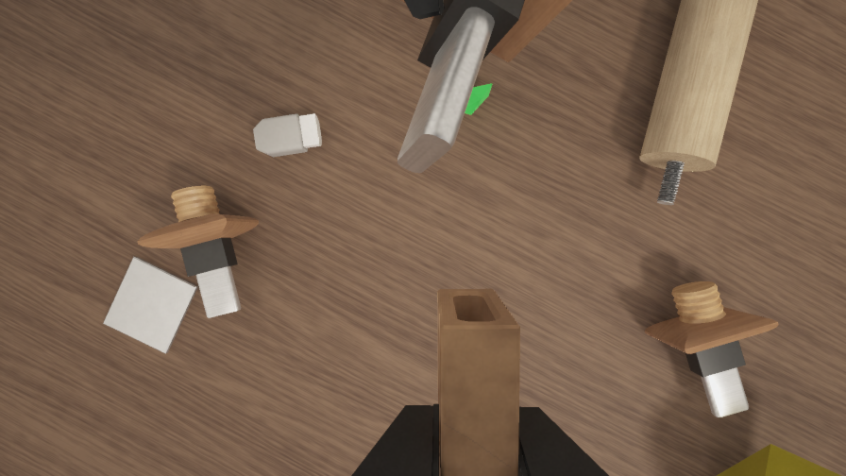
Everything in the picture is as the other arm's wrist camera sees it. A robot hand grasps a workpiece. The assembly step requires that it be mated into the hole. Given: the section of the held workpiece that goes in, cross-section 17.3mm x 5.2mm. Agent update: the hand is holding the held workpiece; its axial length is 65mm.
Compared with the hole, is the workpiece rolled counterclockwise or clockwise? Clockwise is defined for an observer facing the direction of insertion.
Counterclockwise

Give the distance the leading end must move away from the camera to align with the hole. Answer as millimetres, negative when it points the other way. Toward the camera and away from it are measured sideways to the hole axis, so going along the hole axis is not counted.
-2.9

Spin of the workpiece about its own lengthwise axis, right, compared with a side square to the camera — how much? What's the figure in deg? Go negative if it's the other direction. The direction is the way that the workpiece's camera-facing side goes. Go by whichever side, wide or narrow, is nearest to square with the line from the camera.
12

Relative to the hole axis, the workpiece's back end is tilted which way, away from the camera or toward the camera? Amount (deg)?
Away, 21 deg

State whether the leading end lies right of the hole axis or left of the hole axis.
Left

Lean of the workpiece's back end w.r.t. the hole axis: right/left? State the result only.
Right
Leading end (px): [421, 155]
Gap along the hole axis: 24.1 mm
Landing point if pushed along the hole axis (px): [423, 299]
